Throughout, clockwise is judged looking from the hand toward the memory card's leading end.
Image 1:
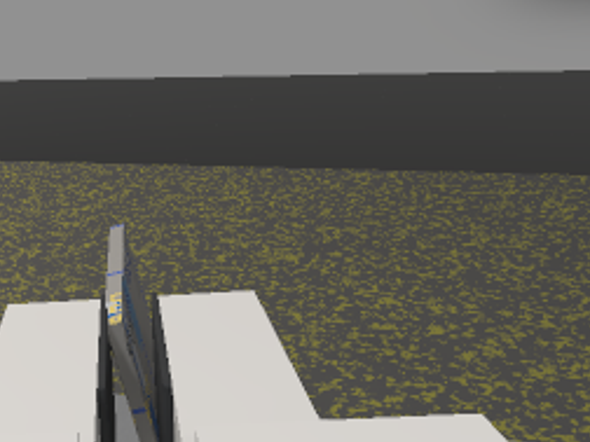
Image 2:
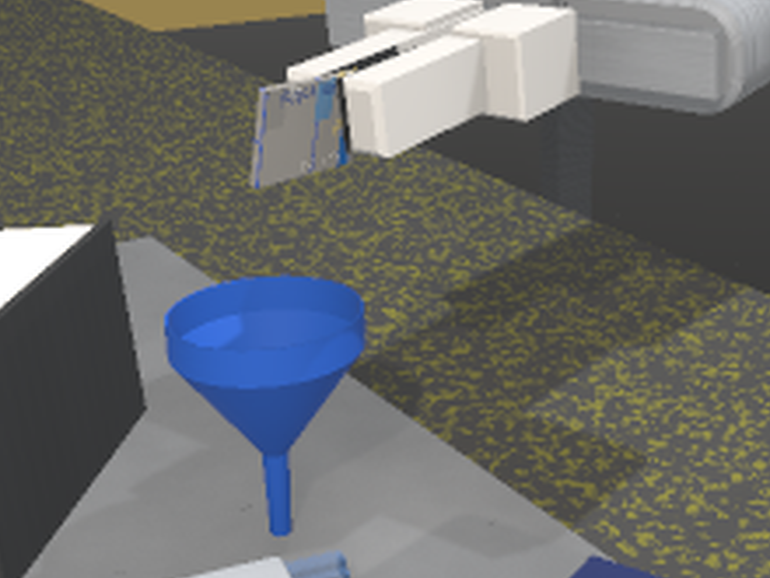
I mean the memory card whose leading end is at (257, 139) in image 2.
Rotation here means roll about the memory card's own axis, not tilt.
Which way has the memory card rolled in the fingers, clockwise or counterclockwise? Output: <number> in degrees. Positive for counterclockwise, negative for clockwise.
12
